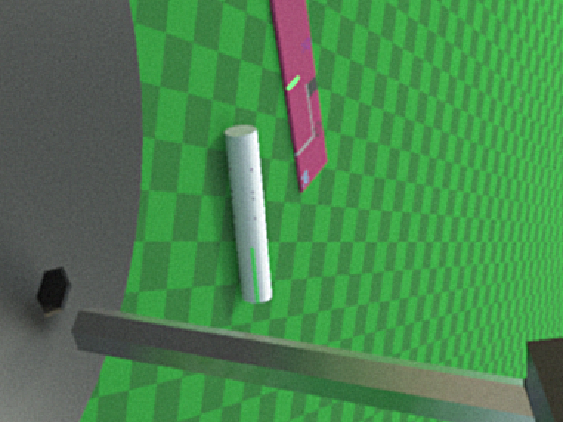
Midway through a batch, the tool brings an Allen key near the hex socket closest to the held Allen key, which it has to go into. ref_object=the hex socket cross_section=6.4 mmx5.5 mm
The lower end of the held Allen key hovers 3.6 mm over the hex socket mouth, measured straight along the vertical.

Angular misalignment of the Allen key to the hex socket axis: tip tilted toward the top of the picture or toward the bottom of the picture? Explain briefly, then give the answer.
Tip at (83, 328)
50 mm back along its center line: (461, 396)
If it were straight, that would be at (455, 409)
The difference has a component of 13.9 px toward the top of the picture
At about 9.29 px/mm, that's 13.9 / 9.29 = 1.5 mm
Its rear end leans asin(1.5 / 50) = 2° that way, so its tip points toward the bottom of the picture
Answer: down

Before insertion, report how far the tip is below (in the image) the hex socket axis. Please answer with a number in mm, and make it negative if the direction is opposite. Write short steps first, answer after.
Tip at (83, 328), hex socket at (54, 291)
Gap along the axis ≈ 3.6 mm
Pushed straight in, it lands at (61, 323)
Its miss has a component of 29.5 px toward the bottom of the picture
Scale that way ≈ 7.63 px/mm
Offset = 29.5 / 7.63 = 3.9 mm
Answer: 3.9

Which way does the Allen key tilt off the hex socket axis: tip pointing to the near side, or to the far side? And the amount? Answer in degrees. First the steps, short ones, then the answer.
If it were straight, the Allen key would be seen about 53° from end-on
It's seen about 55° from end-on
Its rear end leans 55 - 53 = 2° to the far side, so its tip points to the near side
Answer: near side, 2 degrees

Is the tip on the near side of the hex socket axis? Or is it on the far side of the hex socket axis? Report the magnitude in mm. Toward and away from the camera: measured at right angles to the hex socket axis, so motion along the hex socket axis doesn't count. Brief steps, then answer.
Tip at (83, 328), hex socket at (54, 291)
Gap along the axis ≈ 3.6 mm
Pushed straight in, it lands at (61, 323)
Its miss has a component of 14.2 px to the far side
Scale that way ≈ 4.83 px/mm
Offset = 14.2 / 4.83 = 2.9 mm
Answer: far side, 2.9 mm
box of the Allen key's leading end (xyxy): [70, 307, 96, 349]
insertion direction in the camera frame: [-0.88, -0.17, 0.45]
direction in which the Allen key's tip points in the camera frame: [-0.90, -0.14, 0.42]
